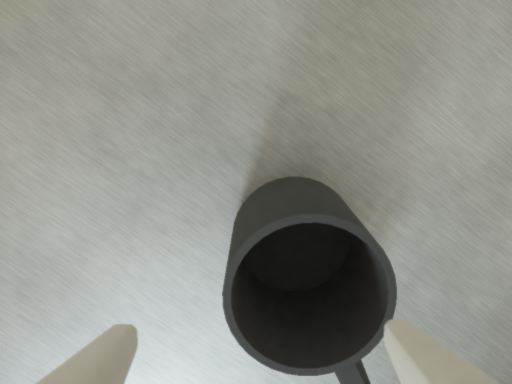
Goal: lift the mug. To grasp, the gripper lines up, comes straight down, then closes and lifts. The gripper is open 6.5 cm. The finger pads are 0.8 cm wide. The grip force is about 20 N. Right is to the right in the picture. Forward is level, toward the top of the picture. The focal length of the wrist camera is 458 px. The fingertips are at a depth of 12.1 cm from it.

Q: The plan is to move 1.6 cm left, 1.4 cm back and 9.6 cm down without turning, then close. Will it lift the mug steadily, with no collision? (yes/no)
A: yes

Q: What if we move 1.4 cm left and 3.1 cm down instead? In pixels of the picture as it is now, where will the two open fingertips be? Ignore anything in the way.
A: [119, 287] and [316, 284]

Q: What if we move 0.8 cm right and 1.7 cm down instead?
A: [178, 307] and [395, 303]

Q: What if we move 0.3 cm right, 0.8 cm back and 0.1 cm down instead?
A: [152, 362] and [393, 358]

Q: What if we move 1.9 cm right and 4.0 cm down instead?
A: [220, 276] and [407, 273]
